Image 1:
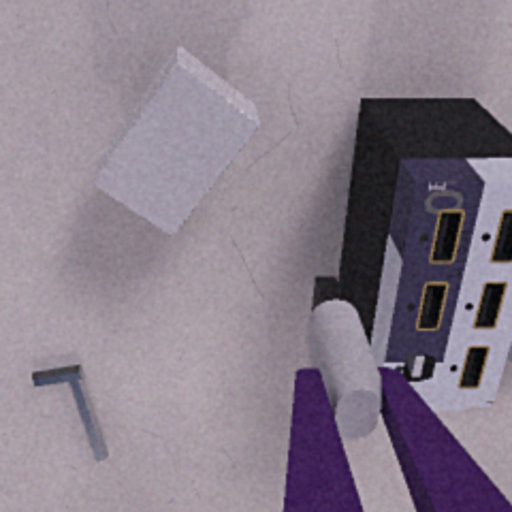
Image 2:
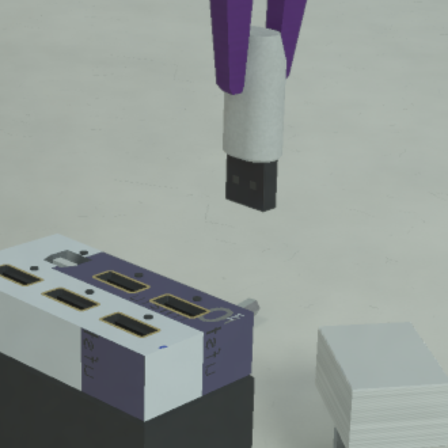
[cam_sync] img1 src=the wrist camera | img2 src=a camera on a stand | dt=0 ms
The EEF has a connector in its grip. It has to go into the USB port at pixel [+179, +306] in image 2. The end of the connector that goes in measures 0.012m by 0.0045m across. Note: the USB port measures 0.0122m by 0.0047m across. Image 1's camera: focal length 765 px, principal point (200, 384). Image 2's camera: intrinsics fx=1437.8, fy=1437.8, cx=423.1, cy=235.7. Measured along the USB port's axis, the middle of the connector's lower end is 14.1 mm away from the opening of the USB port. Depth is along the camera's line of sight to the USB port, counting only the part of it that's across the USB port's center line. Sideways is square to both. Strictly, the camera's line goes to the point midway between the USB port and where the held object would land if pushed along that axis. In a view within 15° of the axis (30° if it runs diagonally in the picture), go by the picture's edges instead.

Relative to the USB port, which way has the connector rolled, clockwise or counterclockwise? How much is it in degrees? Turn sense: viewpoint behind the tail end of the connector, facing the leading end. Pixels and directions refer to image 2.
0°

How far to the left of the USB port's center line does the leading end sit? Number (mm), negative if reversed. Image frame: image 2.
-14.8

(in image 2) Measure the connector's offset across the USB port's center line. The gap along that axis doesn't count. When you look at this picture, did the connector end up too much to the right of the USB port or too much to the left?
right

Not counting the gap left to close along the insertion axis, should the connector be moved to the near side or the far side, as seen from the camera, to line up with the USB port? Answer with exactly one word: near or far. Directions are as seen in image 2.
near

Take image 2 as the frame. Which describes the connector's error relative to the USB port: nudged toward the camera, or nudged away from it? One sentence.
It's nudged away from the camera.
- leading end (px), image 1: (322, 299)
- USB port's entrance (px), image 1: (446, 237)
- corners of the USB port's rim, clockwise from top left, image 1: (441, 212), (462, 211), (451, 261), (431, 261)
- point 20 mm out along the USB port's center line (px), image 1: (474, 279)
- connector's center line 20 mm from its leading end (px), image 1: (338, 350)
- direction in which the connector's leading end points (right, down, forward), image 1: [-0.02, -0.59, 0.81]
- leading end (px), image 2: (250, 203)
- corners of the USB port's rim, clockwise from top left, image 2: (151, 300), (167, 294), (208, 311), (192, 317)
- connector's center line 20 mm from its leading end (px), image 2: (253, 119)
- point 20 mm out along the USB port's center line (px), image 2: (181, 218)
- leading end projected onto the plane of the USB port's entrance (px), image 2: (248, 261)
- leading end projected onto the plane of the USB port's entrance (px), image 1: (313, 269)
